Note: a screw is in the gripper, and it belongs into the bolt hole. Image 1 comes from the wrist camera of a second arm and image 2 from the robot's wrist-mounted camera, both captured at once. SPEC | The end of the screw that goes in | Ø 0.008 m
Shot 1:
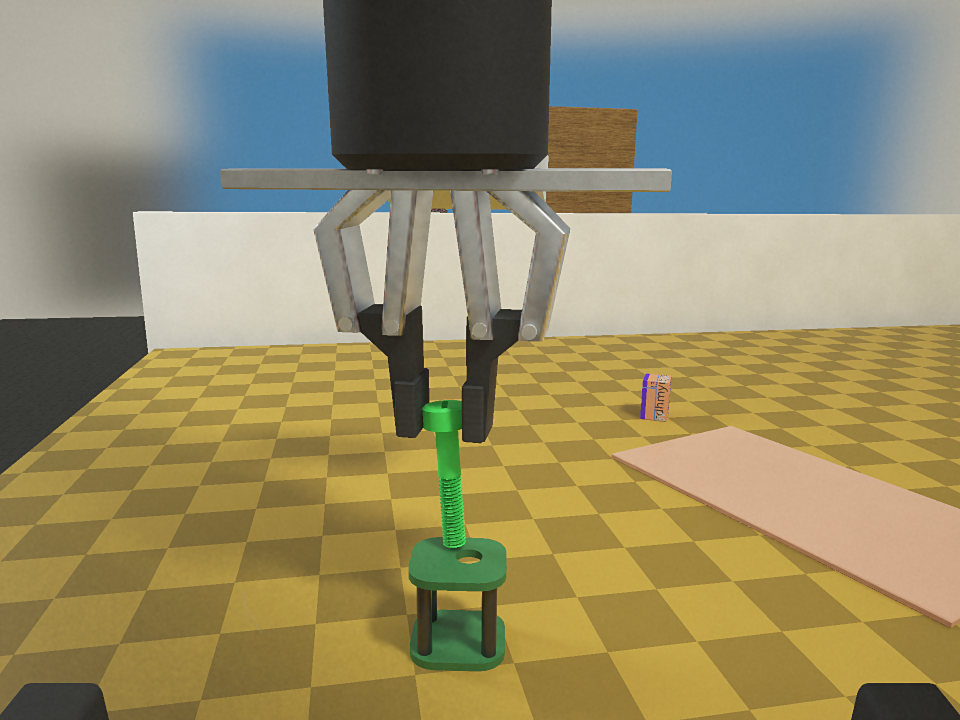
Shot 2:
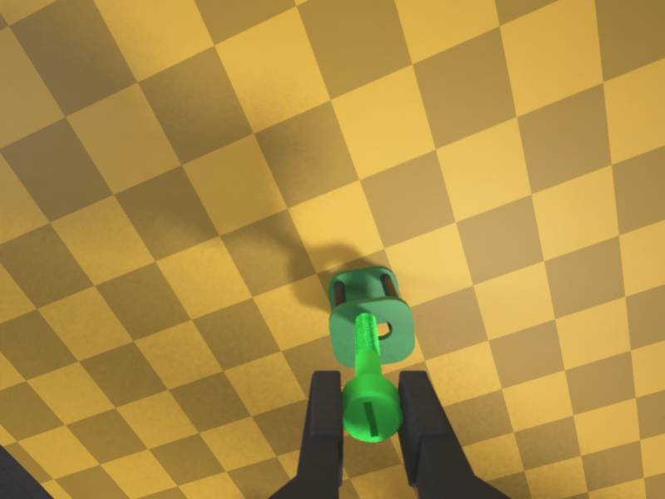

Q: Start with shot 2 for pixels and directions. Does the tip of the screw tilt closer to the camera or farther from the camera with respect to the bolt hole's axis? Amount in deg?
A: Farther, 5°
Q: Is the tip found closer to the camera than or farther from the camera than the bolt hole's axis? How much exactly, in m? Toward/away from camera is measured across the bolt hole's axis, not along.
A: Closer, 0.006 m
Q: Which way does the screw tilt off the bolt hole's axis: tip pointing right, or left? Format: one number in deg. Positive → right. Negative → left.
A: 4
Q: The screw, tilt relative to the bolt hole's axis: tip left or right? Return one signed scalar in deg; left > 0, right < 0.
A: -4
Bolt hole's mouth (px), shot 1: (469, 556)
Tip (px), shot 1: (454, 543)
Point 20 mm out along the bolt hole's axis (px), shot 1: (469, 501)
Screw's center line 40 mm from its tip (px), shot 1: (446, 431)
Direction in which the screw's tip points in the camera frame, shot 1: [0.06, 0.98, 0.16]
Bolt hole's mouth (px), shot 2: (380, 330)
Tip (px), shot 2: (365, 321)
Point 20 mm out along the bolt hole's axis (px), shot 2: (389, 364)
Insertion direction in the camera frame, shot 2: [0.00, -0.36, 0.93]
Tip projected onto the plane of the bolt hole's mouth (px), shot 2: (365, 319)
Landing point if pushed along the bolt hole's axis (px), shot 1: (454, 547)
